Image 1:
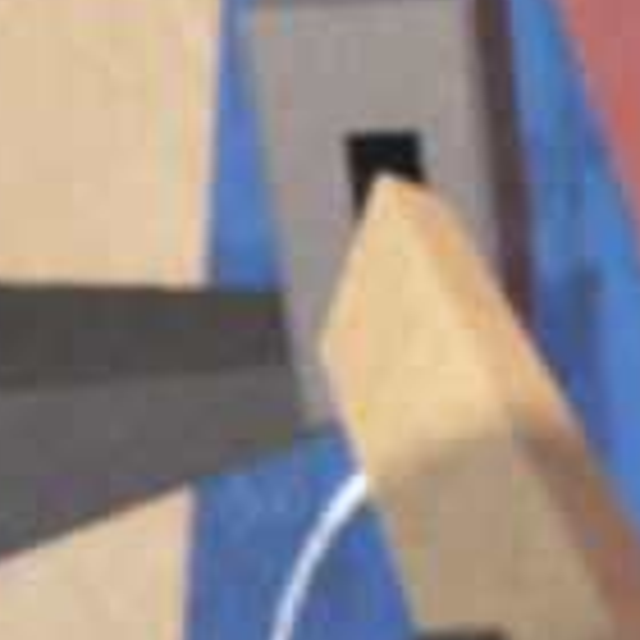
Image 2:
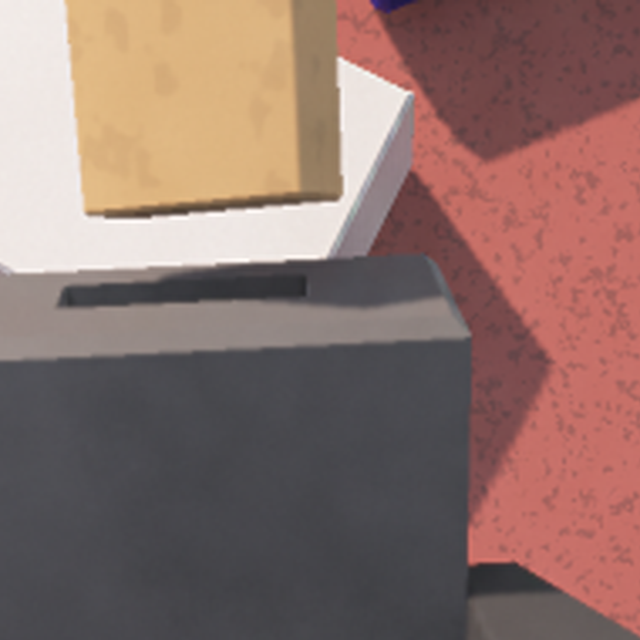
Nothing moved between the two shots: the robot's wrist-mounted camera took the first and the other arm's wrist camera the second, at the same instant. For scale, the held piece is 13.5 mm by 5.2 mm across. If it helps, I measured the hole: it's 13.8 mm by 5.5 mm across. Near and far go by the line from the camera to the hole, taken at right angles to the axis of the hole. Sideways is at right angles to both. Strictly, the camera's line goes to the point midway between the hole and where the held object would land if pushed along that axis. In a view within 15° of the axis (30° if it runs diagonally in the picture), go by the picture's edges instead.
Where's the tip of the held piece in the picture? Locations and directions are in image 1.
(381, 276)
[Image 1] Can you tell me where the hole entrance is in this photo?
(394, 229)
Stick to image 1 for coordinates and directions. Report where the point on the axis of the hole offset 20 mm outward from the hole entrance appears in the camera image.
(365, 325)
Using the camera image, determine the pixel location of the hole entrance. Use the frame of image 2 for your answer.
(183, 291)
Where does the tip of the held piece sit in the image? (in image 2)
(212, 209)
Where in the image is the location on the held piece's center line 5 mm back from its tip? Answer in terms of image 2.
(205, 106)
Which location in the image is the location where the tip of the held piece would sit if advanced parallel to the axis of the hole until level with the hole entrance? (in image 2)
(217, 292)
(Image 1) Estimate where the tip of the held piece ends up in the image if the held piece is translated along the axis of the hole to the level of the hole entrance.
(387, 257)
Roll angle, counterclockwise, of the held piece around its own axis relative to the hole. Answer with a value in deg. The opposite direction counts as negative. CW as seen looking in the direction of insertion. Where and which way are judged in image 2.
-28.2
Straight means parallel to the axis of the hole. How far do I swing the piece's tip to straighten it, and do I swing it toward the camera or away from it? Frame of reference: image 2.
13.8°, away from the camera
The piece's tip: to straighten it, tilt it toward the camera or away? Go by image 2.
Away, by 13.8°.
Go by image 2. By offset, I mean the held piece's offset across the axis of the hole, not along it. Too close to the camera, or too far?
Too close.
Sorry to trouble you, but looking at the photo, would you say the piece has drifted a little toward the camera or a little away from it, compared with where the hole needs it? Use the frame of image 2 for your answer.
toward
